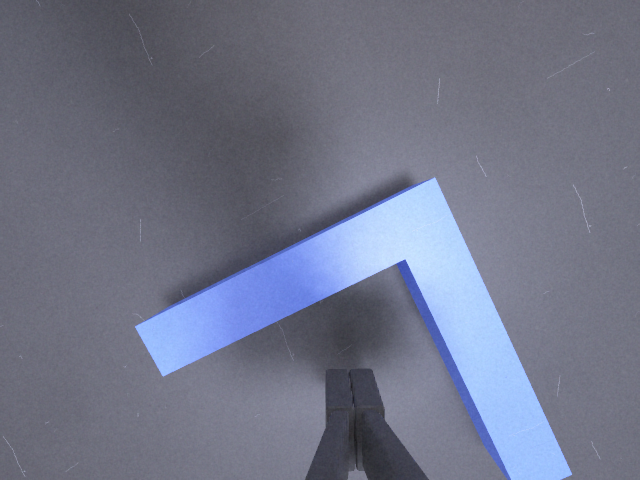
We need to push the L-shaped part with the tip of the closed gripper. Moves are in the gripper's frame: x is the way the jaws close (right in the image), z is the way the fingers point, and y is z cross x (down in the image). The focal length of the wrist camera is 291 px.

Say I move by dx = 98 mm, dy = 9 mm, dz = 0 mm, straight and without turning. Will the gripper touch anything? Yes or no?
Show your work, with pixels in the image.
Path of the gripper's tip: (349, 395) to (559, 409)
Height above the table: 22 mm to 22 mm
After 40 mm, a finger hits the L-shaped part at (459, 376).
Answer: Yes

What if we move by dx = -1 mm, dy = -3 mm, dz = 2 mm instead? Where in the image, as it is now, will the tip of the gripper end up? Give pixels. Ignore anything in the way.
(345, 386)
